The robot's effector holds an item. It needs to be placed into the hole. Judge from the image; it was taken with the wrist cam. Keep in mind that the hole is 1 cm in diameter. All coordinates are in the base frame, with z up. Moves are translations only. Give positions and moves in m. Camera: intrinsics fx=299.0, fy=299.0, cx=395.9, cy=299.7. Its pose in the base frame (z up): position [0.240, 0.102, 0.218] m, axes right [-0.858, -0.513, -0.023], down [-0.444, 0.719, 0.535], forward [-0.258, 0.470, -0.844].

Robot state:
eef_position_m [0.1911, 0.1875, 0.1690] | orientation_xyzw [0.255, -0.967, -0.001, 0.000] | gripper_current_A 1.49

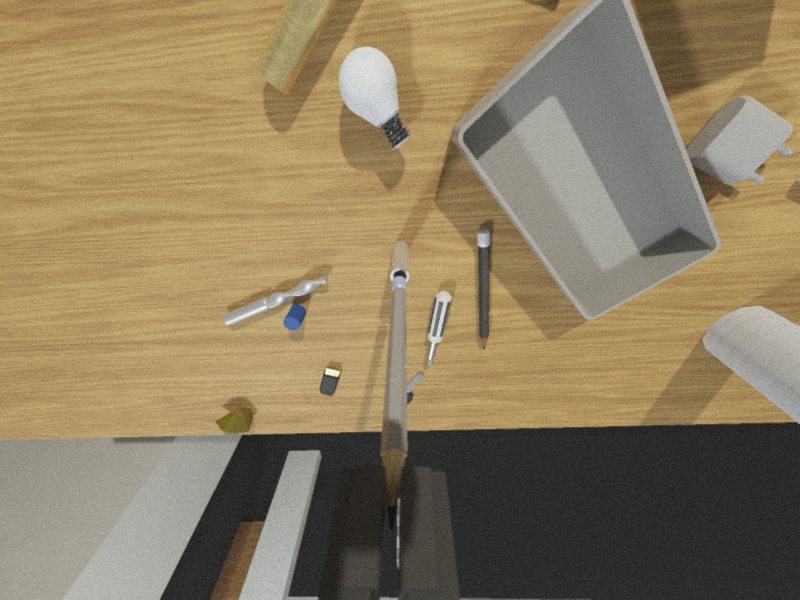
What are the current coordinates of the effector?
[0.1911, 0.1875, 0.1690]

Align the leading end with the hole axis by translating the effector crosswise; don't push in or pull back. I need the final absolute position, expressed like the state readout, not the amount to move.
[0.1908, 0.1875, 0.1690]

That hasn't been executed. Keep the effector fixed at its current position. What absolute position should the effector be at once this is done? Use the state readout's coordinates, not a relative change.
[0.1911, 0.1875, 0.1690]
